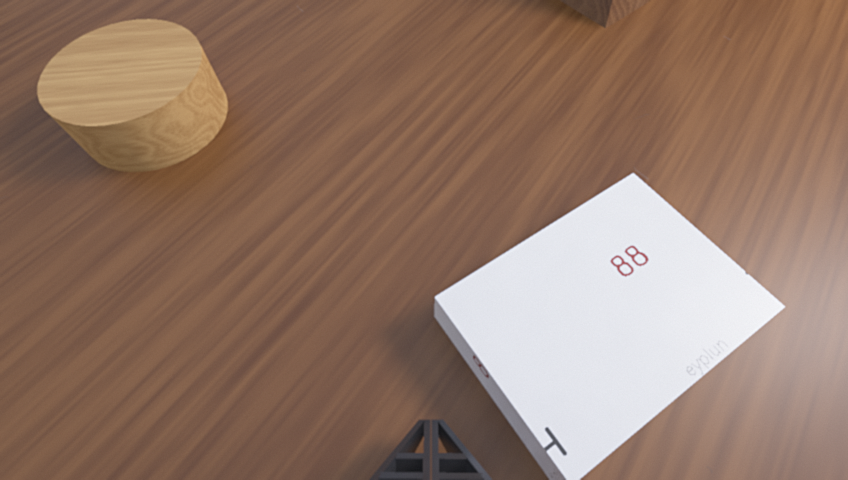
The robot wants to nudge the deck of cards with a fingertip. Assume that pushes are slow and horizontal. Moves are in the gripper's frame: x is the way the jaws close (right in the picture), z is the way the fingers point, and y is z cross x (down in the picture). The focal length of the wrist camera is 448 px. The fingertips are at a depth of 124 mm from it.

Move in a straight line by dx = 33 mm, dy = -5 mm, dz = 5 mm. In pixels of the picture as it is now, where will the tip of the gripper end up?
[547, 401]

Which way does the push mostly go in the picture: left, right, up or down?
right

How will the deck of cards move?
It slides, and turns counterclockwise by about 10° (seen from above).

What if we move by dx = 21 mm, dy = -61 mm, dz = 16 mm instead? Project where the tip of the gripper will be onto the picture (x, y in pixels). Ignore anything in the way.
[511, 196]
